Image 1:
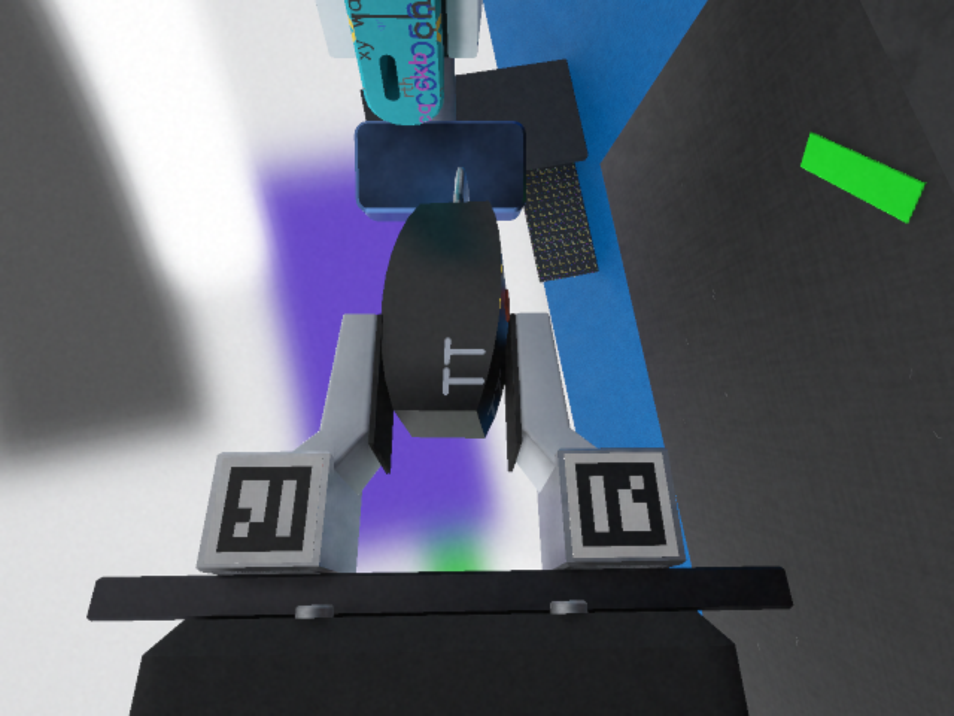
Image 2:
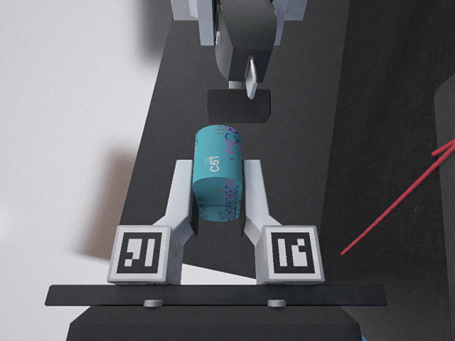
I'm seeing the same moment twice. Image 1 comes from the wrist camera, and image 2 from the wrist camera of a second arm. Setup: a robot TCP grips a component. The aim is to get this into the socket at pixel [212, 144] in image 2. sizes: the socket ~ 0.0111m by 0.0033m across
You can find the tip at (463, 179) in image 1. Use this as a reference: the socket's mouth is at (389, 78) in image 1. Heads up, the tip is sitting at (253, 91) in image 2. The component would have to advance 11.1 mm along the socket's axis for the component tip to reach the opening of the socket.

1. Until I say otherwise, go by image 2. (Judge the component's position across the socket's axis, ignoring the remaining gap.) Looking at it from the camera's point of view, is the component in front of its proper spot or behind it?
front

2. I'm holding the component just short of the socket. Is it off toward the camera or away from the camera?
It's off toward the camera.

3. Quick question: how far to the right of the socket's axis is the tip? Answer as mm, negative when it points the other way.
15.4

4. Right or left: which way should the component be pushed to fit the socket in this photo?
It should be pushed to the left.

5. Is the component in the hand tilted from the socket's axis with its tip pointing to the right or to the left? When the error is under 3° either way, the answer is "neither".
right

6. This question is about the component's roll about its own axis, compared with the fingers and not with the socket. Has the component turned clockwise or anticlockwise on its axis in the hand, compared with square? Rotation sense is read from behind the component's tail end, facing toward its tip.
anticlockwise

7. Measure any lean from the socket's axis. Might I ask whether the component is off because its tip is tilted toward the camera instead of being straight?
Yes

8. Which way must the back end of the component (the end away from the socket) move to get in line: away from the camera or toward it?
Toward it

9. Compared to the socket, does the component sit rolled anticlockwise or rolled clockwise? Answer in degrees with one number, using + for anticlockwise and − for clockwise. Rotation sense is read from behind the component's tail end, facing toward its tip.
8

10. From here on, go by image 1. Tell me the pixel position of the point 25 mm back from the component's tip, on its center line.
(455, 269)

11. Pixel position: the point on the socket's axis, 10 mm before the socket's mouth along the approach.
(387, 115)

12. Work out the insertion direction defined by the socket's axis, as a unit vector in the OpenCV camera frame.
[-0.02, -0.92, 0.39]

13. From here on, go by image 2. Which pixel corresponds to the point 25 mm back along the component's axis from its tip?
(245, 48)

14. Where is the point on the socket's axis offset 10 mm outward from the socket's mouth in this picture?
(213, 123)

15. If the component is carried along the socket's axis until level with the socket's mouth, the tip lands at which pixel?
(254, 115)

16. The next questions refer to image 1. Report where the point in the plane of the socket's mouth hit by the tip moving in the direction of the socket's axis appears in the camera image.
(463, 142)

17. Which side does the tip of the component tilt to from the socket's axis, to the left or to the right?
right
